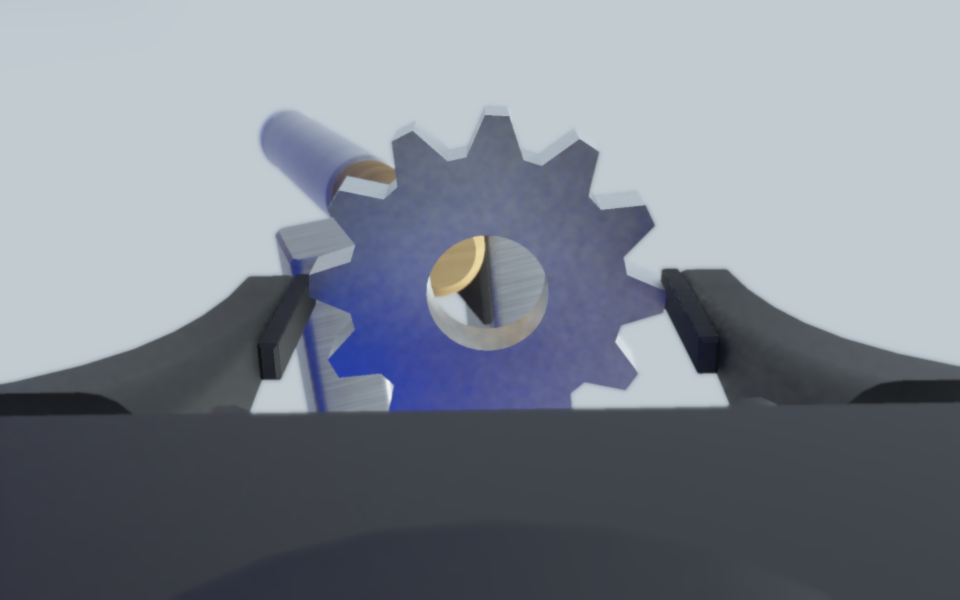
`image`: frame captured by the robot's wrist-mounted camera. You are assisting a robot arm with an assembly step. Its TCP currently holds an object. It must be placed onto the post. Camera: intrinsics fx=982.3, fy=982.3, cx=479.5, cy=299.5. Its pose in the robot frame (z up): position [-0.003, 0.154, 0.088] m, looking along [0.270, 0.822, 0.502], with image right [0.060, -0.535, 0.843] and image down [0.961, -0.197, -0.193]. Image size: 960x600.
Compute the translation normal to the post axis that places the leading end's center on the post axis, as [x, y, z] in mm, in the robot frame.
[-1.0, 0.6, -2.8]

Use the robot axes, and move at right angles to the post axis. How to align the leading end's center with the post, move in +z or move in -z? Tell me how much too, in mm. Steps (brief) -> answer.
Move right ≈ -2.9 mm, along [0.05, -0.21, 0.98]
Move down in the image ≈ -0.8 mm, along [1.00, 0.06, -0.03]
z: -2.9 × 0.98 + -0.8 × -0.03 = -2.8 mm
Final answer: -z, 2.8 mm

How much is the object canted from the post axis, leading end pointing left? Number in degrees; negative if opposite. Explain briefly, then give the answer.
Leading end at (487, 274)
10 mm back along its center line: (487, 301)
If it were straight, that would be at (516, 296)
The difference has a component of 27.2 px left
At about 7.71 px/mm, that's 27.2 / 7.71 = 3.5 mm
Its back end leans asin(3.5 / 10) = 20° that way, so its leading end points right
Final answer: -20

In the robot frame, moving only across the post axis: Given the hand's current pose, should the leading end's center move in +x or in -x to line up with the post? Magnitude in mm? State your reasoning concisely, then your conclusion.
Move right ≈ -2.9 mm, along [0.05, -0.21, 0.98]
Move down in the image ≈ -0.8 mm, along [1.00, 0.06, -0.03]
x: -2.9 × 0.05 + -0.8 × 1.0 = -0.9 mm
Final answer: -x, 0.9 mm

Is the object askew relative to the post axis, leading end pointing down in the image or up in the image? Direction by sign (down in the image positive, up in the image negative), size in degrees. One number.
-3

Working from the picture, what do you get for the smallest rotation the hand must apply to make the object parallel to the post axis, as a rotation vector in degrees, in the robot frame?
[-21, -1, -2]

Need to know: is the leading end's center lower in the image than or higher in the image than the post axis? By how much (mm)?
lower, 0.8 mm

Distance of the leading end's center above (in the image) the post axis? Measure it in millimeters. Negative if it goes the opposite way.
-0.8
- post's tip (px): (443, 254)
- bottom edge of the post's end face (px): (444, 287)
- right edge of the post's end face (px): (476, 251)
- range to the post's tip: 13.5 cm
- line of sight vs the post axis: 23 degrees
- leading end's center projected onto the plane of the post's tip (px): (463, 258)
